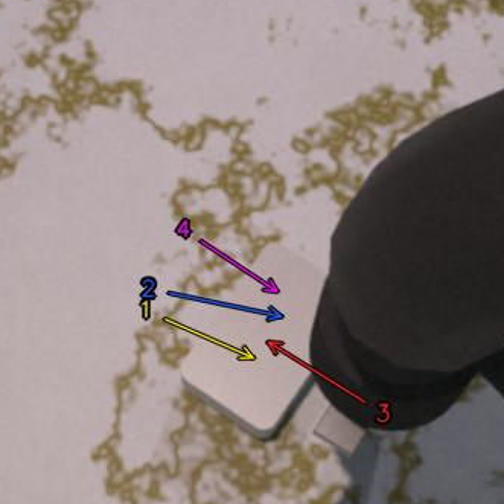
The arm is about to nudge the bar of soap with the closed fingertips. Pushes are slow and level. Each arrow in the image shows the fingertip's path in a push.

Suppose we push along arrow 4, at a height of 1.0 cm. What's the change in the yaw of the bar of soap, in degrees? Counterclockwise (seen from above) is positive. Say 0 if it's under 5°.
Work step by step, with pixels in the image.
The push goes from [200, 240] to [277, 291].
In the image, it goes mostly right.
The center of mass is at [268, 340].
The push's line passes above the center of mass.
Pushing right, above the center of mass, turns it clockwise.
Answer: -21
